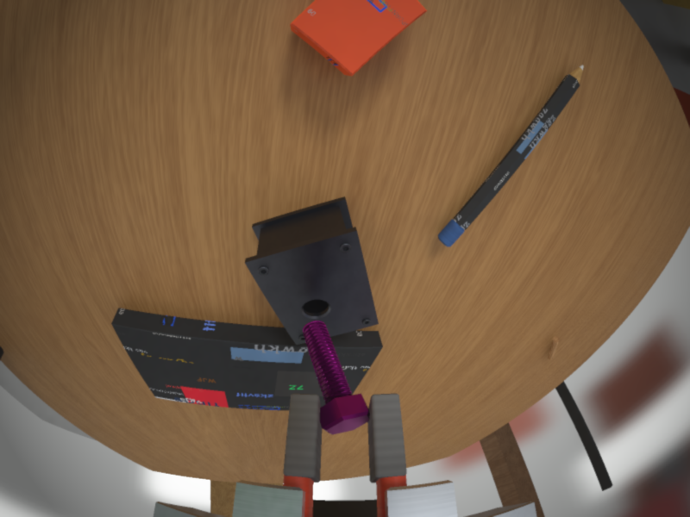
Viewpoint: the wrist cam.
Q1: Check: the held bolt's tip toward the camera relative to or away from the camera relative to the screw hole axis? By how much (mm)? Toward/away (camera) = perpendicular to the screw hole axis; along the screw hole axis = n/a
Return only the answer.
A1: 2 mm toward
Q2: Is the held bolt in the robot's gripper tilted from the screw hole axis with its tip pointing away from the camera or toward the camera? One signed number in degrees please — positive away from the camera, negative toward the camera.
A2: 0.0
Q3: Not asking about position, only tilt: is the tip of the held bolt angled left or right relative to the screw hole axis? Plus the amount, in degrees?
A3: 9.8 deg left
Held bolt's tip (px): [314, 327]
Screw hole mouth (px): [316, 309]
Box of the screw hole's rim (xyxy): [303, 300, 328, 317]
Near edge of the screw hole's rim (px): [315, 300]
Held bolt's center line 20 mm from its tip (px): [328, 369]
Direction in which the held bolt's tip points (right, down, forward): [-0.32, -0.60, 0.73]
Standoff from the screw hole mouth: 12 mm
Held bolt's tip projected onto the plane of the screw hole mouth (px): [311, 306]
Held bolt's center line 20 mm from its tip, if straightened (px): [318, 370]
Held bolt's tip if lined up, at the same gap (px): [318, 330]
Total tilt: 9.8 deg
